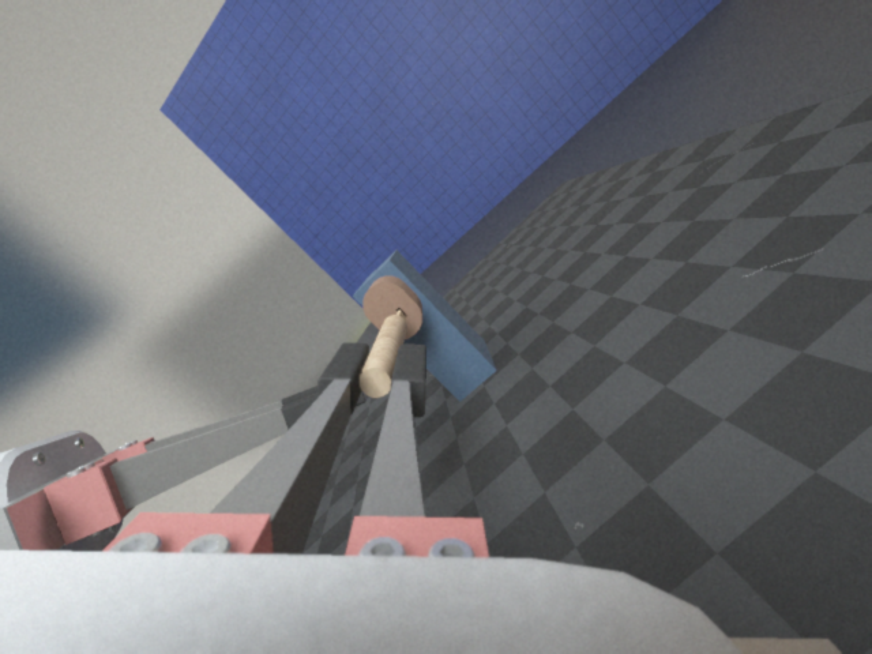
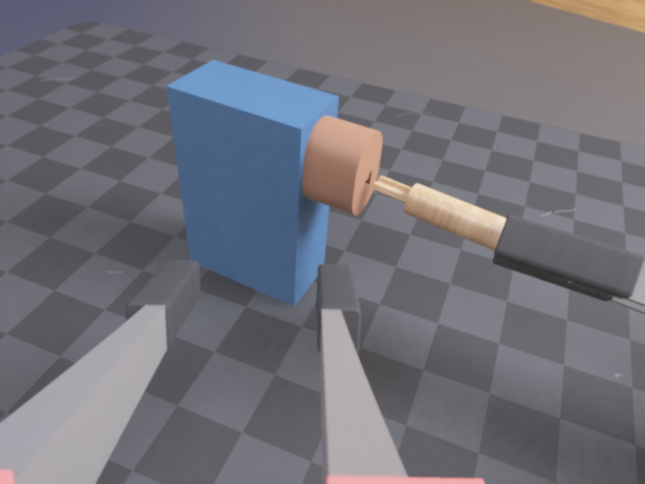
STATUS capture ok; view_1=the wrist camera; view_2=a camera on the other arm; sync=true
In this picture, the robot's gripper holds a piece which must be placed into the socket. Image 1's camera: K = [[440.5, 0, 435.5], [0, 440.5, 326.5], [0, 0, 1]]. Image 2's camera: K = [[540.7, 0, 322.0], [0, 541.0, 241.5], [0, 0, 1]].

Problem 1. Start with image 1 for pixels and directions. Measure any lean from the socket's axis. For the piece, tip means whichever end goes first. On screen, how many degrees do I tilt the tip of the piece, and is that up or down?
4°, down
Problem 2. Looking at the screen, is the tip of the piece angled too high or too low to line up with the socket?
Too high
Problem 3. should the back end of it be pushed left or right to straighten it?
right
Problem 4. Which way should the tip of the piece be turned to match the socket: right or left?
Left
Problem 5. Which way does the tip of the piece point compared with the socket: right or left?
Right
